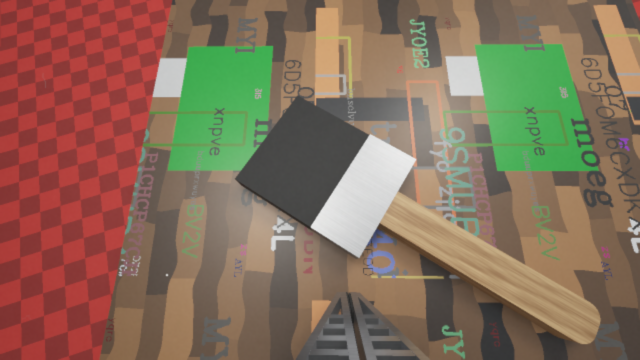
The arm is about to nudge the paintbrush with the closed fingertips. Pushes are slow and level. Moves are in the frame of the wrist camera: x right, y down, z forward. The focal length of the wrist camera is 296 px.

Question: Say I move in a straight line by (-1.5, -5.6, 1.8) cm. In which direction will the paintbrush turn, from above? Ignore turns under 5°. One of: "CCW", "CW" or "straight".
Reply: CW
